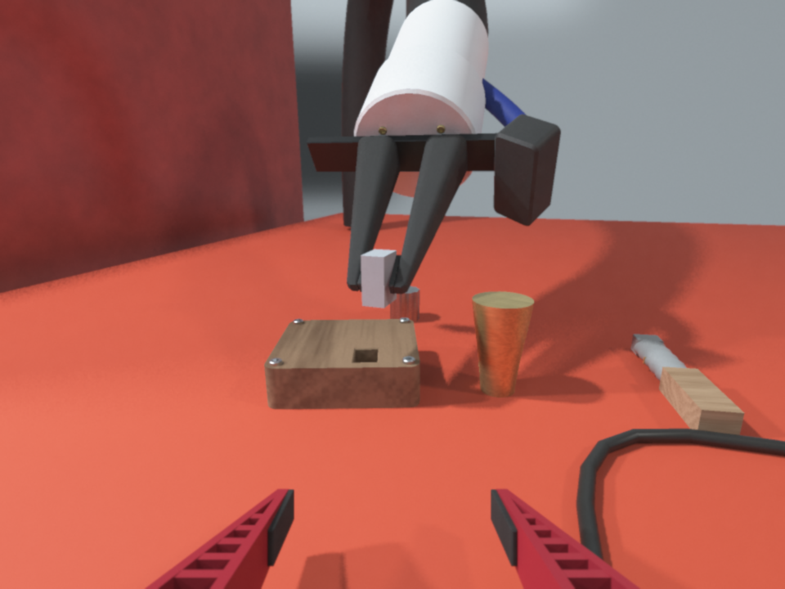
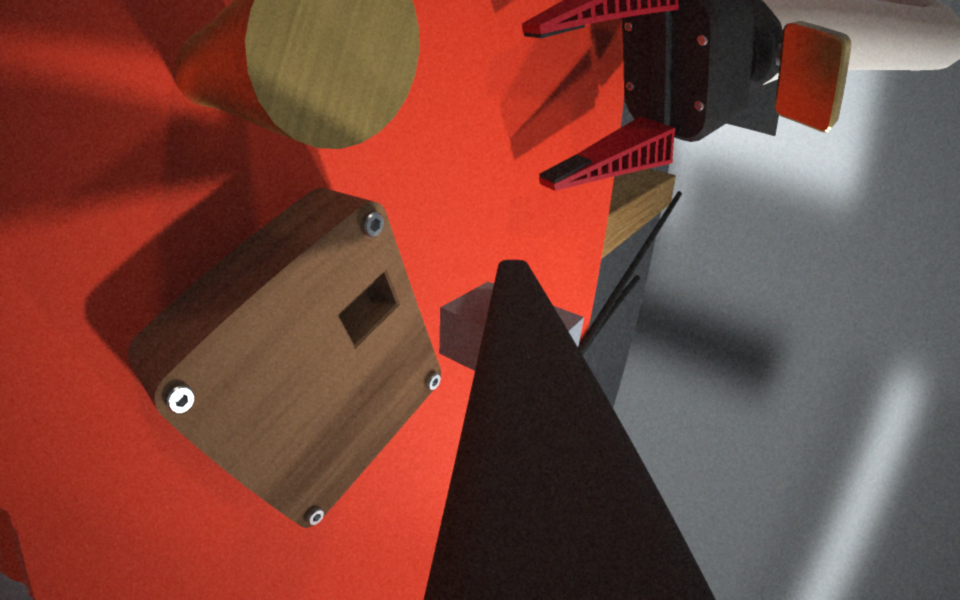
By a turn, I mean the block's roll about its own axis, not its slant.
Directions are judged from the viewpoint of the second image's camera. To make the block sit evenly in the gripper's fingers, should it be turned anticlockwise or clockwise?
Anticlockwise
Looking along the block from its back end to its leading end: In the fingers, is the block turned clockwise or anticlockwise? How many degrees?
6° clockwise
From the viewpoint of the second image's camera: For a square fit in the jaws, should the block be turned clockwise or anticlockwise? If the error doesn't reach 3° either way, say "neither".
Anticlockwise
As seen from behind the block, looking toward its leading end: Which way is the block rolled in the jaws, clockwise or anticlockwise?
Clockwise
